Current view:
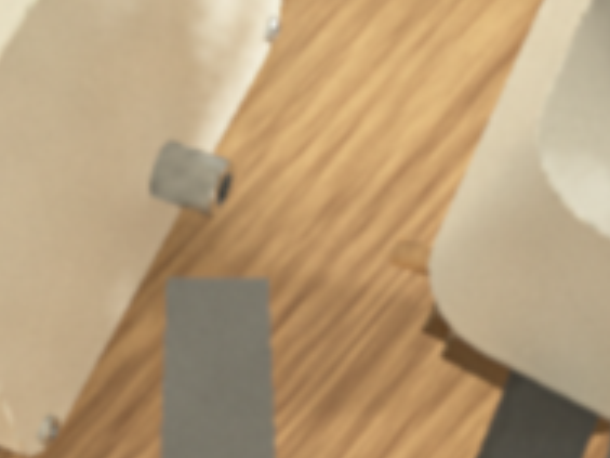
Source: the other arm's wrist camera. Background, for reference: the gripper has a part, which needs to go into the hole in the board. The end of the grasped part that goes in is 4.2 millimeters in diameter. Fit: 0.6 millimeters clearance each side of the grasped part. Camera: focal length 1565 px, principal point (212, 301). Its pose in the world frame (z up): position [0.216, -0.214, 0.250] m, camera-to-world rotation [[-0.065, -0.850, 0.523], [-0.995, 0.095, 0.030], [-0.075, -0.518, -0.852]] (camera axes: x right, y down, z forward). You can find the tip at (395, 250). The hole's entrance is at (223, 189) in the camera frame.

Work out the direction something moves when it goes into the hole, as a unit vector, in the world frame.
[0.48, 0.88, 0.00]
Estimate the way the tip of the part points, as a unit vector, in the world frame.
[0.48, 0.88, 0.00]
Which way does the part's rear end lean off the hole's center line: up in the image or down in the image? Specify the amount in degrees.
Can't tell exactly from this view: somewhere between 4° up and 24° down. I'd look again from closer, or from another side.
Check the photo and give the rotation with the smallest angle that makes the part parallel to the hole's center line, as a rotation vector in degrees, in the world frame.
[0, 0, 0]
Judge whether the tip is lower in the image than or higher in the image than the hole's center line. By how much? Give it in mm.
Lower, 0.5 mm
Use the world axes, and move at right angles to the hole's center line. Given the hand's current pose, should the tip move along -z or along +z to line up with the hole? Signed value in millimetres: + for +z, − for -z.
-1.9
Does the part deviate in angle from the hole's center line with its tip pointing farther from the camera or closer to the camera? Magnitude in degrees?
Hard to tell from this view: somewhere between 11° closer and 18° farther. I'd look again from closer, or from another side.
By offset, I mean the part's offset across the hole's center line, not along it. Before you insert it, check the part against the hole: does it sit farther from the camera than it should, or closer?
Closer
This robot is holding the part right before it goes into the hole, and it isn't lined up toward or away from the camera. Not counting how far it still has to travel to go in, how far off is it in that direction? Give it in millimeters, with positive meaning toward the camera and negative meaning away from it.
+2.5 mm
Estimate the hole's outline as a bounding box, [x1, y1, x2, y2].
[216, 172, 231, 206]
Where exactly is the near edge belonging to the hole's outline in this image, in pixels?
(219, 187)
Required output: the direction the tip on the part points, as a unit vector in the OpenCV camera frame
[-0.91, -0.32, 0.28]
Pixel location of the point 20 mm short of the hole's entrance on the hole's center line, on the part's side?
(347, 230)
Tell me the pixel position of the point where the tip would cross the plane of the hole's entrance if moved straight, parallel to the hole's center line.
(218, 191)
